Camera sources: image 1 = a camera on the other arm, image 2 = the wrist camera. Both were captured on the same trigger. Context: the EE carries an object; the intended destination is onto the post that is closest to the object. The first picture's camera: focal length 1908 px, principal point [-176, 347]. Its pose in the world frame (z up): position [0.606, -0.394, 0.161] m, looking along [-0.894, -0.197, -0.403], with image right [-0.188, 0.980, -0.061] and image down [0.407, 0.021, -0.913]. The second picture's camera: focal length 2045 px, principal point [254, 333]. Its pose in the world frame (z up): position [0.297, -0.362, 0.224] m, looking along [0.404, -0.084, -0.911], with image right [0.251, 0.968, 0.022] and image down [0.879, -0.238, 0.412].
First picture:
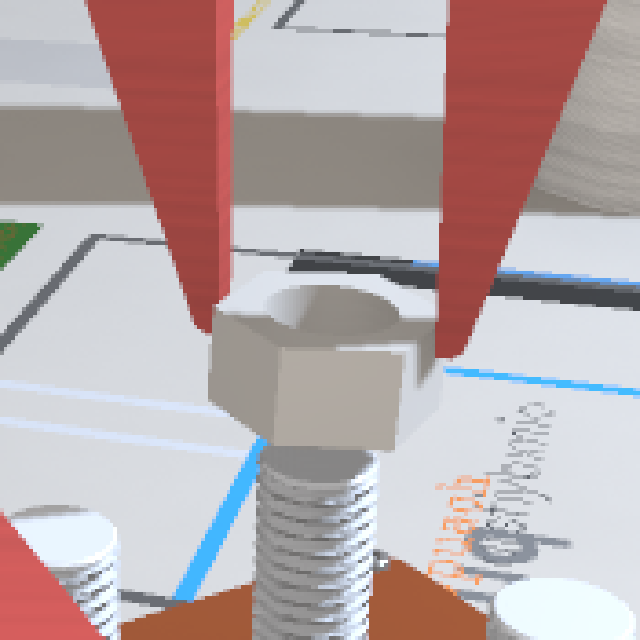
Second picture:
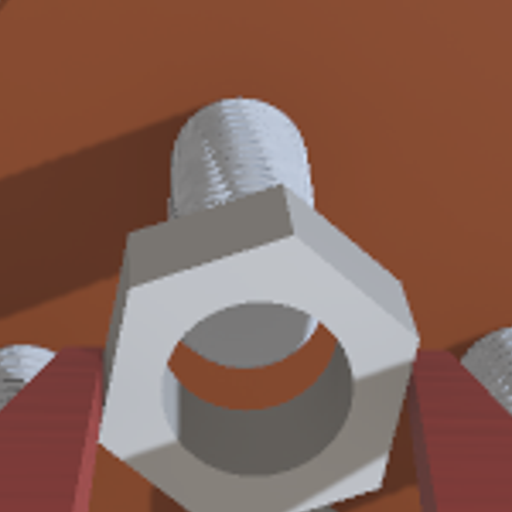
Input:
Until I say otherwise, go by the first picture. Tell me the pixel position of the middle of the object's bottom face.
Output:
[322, 405]

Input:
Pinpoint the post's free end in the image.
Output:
[318, 457]

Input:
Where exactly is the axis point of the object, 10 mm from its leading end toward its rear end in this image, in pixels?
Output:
[328, 335]

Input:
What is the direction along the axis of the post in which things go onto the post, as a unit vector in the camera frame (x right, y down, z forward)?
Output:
[0.06, 0.91, 0.40]

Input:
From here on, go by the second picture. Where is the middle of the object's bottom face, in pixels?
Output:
[248, 329]

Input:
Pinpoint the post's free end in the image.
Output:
[245, 298]

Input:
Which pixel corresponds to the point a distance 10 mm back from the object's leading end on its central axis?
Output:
[255, 373]

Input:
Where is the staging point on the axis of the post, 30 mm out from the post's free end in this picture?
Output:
[252, 441]

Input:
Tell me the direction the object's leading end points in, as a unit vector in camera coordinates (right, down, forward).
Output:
[-0.06, -0.40, 0.92]

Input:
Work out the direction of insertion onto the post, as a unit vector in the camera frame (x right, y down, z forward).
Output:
[-0.02, -0.41, 0.91]

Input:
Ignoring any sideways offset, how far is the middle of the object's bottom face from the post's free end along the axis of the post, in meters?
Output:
0.0076 m

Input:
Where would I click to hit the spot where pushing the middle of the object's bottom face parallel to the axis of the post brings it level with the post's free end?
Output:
[247, 297]

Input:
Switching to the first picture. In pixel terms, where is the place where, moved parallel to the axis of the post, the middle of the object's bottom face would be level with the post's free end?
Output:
[319, 456]

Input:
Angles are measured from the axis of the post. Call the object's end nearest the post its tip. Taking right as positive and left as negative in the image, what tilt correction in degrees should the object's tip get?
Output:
2°

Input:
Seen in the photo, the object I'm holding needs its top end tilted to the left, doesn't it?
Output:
Yes
